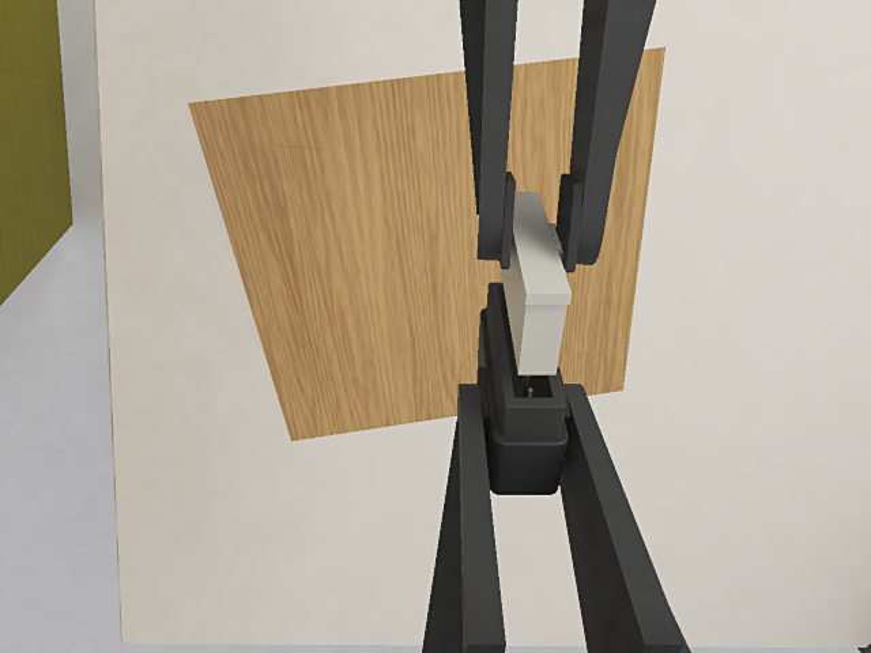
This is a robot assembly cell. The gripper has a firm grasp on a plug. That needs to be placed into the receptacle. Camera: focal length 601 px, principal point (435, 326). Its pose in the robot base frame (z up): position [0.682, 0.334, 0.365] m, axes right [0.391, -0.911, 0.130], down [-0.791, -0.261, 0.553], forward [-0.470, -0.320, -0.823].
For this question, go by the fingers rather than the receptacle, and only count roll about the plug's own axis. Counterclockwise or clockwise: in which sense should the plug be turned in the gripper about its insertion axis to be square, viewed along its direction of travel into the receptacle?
Clockwise
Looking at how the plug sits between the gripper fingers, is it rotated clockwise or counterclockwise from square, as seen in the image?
Counterclockwise
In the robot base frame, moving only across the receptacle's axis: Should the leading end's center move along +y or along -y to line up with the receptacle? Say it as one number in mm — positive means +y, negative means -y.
0.0
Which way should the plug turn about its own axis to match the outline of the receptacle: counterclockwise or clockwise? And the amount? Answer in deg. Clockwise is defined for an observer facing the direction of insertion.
0.0°
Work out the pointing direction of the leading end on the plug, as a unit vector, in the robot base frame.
[-0.91, -0.40, -0.06]
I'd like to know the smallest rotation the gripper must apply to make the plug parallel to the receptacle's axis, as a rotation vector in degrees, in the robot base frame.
[0, 0, 0]
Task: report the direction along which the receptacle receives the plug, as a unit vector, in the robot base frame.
[-0.91, -0.40, -0.06]
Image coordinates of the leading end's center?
(524, 315)
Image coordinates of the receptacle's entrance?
(522, 335)
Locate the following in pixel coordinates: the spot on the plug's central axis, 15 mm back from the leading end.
(531, 250)
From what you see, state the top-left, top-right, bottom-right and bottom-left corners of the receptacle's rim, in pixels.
(497, 286), (528, 286), (553, 398), (514, 398)
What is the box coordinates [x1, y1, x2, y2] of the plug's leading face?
[500, 267, 555, 376]
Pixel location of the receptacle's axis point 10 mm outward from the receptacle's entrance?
(526, 295)
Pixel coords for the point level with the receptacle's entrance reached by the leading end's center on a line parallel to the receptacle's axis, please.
(522, 335)
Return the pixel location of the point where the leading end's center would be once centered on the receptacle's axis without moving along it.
(524, 315)
